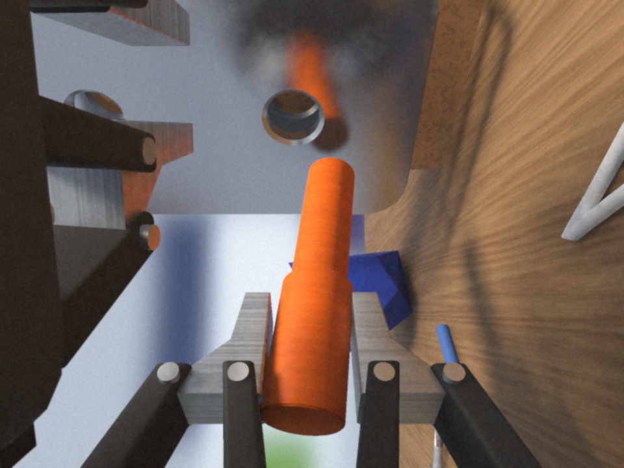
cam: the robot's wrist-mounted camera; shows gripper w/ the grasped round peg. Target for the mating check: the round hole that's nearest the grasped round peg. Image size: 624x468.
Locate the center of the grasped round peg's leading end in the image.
(331, 175)

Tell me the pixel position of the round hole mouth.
(293, 118)

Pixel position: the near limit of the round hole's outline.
(292, 93)

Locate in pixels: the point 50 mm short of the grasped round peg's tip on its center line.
(316, 296)

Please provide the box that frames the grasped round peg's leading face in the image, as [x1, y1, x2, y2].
[308, 157, 354, 192]

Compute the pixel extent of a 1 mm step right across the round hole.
2.9

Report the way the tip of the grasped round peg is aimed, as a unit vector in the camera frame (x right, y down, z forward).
[0.11, -0.75, 0.65]

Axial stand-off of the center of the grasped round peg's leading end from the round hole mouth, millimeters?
12.9 mm

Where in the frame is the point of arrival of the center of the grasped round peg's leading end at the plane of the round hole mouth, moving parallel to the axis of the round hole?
(330, 154)

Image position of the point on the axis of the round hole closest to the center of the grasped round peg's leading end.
(291, 139)

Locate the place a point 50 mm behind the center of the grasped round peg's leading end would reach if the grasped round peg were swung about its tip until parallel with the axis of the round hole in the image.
(337, 287)

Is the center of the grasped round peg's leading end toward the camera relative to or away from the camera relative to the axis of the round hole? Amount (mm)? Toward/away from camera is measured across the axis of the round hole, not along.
away, 14.7 mm

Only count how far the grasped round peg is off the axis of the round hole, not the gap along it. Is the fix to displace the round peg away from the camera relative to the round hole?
No

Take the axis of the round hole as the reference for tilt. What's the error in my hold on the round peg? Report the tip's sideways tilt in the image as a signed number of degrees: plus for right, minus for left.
6°

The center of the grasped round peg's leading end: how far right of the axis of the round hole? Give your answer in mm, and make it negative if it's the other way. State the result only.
13.3

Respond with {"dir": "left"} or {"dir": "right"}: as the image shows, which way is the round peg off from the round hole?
{"dir": "right"}

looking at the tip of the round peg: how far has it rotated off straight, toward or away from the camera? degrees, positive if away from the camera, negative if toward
-5°
